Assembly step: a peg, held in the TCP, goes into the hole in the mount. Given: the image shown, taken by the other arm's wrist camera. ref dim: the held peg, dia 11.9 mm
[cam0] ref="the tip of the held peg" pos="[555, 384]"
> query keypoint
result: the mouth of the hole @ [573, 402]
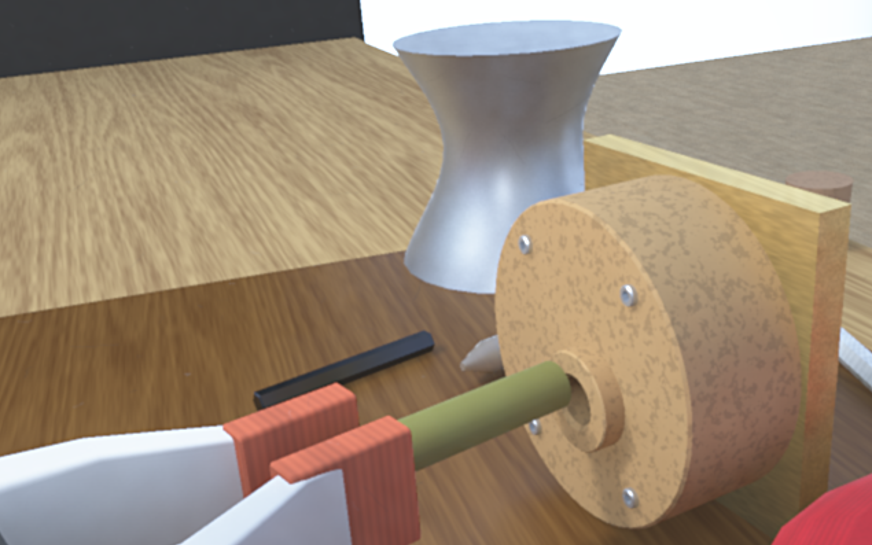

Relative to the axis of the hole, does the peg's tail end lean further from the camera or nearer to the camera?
nearer
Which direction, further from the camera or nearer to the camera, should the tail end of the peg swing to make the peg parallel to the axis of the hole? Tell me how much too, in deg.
5.2° further
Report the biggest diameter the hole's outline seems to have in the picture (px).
51
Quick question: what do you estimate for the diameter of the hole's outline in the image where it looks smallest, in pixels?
24
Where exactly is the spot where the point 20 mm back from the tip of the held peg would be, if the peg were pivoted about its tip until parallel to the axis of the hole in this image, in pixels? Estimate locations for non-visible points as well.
[482, 408]
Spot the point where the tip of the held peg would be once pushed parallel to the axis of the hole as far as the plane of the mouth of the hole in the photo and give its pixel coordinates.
[562, 381]
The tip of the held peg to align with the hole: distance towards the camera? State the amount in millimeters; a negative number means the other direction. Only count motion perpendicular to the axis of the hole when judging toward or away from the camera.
+1.7
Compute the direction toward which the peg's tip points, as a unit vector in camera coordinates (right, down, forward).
[0.80, -0.29, 0.53]
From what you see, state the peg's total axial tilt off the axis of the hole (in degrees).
6.3
